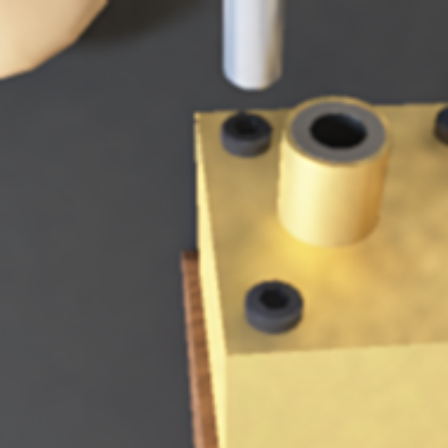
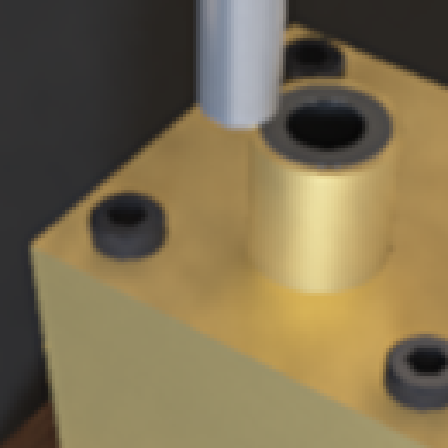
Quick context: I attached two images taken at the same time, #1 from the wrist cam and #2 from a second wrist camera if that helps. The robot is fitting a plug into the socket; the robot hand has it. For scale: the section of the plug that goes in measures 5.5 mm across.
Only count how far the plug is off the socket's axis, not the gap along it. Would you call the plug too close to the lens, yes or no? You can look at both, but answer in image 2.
Yes
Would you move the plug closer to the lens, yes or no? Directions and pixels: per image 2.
No
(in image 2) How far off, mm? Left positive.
6.1 mm
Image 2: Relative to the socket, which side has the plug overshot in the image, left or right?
Left
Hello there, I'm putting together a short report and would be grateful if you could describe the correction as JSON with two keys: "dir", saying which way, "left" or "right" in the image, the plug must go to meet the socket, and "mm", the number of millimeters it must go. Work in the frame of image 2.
{"dir": "right", "mm": 6.1}
